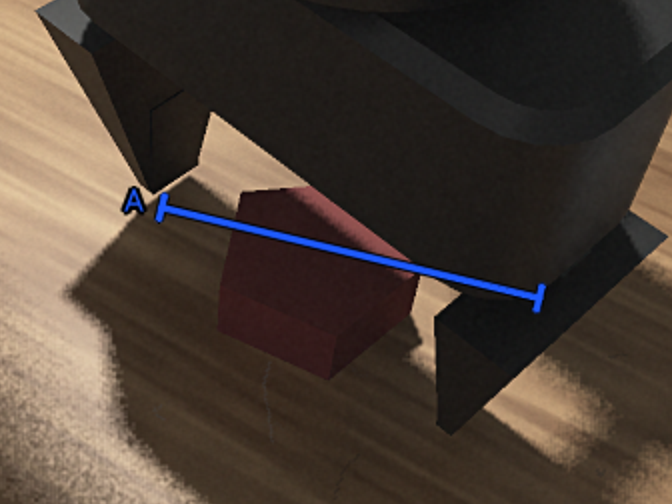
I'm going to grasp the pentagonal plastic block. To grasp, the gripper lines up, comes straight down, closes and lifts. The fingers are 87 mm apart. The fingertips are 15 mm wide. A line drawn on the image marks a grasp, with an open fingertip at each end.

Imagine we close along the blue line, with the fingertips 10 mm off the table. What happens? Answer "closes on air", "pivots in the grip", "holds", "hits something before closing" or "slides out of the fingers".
holds
